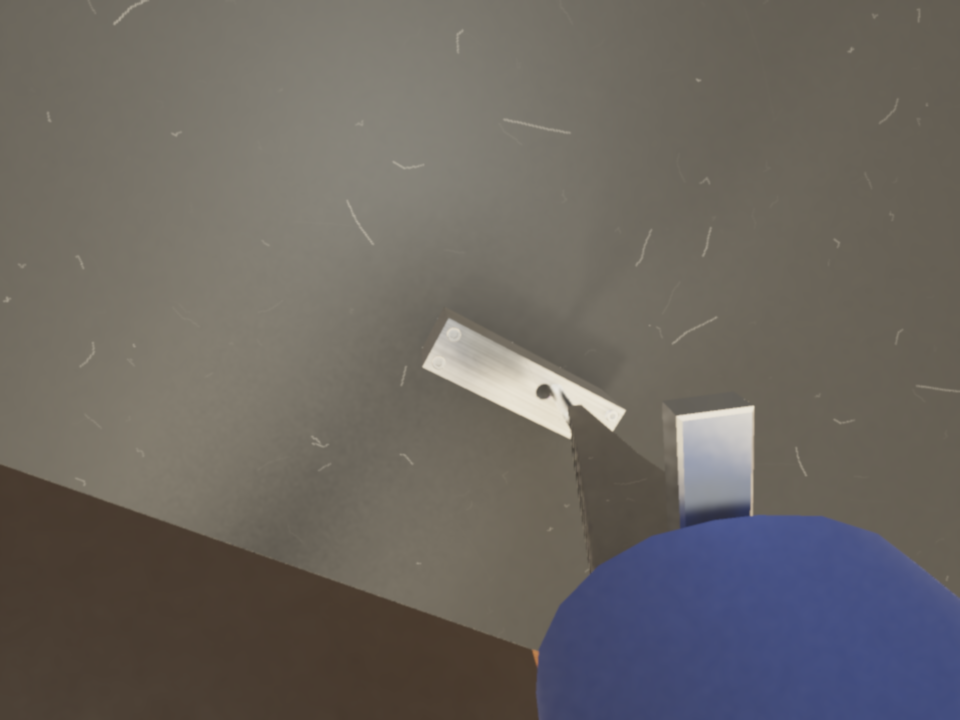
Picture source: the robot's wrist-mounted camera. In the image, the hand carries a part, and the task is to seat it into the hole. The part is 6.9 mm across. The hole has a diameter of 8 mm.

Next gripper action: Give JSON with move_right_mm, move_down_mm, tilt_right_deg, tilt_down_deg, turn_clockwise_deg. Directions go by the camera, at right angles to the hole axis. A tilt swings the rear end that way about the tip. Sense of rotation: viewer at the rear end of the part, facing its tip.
{"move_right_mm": -5.7, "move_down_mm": 0.7, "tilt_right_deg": 5, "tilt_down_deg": 1, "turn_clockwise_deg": 0}
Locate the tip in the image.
(555, 390)
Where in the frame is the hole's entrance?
(544, 391)
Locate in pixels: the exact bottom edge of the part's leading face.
(555, 397)
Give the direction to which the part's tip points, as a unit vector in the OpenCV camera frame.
[-0.05, -0.25, 0.97]
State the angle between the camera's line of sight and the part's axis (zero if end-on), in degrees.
22
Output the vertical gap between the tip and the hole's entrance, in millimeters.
0.4
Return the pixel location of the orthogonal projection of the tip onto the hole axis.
(544, 392)
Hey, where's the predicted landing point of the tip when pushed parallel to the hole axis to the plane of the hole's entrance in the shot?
(555, 390)
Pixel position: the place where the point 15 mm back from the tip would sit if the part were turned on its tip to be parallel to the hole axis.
(564, 401)
